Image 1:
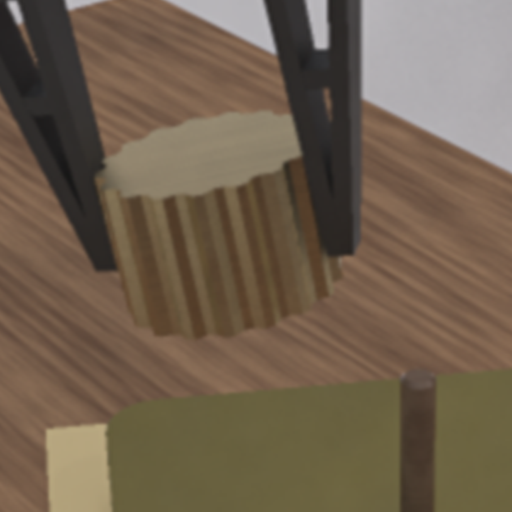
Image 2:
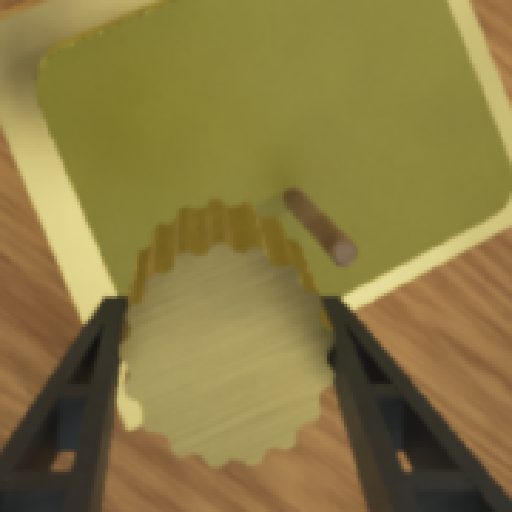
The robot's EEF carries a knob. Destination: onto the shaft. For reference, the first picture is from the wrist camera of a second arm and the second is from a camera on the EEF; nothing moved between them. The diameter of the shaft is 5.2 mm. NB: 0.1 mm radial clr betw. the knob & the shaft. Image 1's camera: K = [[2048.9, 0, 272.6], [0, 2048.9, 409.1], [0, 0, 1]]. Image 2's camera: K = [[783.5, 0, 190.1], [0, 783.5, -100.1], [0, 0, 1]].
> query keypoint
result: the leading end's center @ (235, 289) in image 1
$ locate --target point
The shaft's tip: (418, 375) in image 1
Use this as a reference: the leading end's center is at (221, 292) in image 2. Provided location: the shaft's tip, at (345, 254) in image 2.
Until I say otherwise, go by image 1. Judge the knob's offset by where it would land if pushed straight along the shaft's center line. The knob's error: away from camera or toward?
Away from the camera.
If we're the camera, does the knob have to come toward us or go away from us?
toward us
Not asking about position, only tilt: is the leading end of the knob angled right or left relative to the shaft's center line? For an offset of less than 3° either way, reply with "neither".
right
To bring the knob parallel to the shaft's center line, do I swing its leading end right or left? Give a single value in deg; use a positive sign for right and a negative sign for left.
-9
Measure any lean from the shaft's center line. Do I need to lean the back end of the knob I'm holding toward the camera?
Yes.
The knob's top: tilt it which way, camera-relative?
Toward the camera.
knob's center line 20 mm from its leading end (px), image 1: (207, 159)
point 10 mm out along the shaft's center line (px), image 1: (419, 314)
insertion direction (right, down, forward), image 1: [0.03, 0.85, 0.53]
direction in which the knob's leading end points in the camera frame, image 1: [0.19, 0.87, 0.45]
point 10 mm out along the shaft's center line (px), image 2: (366, 276)
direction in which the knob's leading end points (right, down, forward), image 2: [0.00, 0.07, 1.00]
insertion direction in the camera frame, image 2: [-0.18, 0.04, 0.98]
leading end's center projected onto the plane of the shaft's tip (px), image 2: (208, 265)
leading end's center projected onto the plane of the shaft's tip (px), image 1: (238, 355)
